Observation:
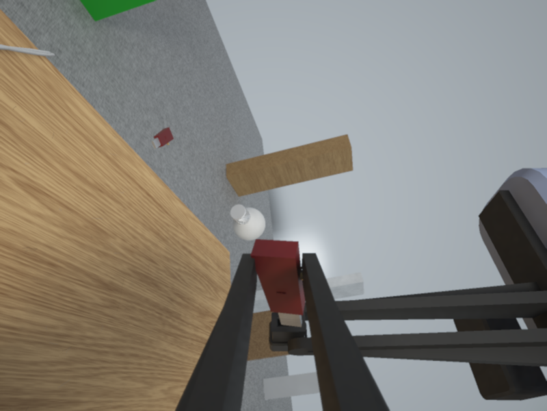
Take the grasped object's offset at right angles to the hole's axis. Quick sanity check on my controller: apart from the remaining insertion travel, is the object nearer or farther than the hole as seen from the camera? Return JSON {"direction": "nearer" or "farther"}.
{"direction": "nearer"}
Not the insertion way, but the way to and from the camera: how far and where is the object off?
2 mm too close to the camera
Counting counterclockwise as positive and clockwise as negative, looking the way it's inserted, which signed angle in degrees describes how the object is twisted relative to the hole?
-11°
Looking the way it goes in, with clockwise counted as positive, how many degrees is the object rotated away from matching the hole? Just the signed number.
+11
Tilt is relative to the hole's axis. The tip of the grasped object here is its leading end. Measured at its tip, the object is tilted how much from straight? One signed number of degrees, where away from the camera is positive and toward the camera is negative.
-9°
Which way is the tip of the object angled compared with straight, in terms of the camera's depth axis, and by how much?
Toward the camera, 9°
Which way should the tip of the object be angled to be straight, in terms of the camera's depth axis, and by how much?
Away from the camera, 9°
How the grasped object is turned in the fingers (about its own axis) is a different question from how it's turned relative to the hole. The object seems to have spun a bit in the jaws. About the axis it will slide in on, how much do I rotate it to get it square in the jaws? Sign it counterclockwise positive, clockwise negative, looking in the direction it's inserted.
12°
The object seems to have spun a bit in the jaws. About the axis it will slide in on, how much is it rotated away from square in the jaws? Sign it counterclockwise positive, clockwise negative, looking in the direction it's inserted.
-12°
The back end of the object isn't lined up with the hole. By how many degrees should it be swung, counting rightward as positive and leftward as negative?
+8°
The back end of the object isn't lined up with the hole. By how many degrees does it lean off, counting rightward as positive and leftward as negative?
-8°
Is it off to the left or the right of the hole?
right
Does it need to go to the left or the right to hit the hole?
left
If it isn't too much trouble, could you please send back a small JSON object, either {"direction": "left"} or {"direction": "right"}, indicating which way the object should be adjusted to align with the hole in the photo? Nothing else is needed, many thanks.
{"direction": "left"}
